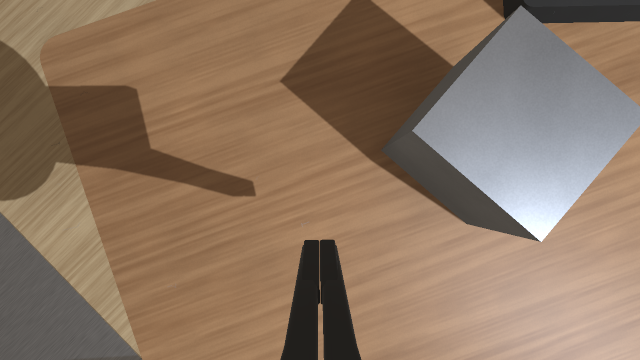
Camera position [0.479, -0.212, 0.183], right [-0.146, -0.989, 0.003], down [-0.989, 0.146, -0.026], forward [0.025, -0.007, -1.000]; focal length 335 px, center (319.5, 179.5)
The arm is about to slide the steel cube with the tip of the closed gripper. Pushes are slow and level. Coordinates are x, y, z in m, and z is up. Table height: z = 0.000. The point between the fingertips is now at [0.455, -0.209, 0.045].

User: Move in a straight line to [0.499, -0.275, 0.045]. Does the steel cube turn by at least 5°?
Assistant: Yes.

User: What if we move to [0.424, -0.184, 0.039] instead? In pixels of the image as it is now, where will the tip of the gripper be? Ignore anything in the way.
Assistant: [271, 325]
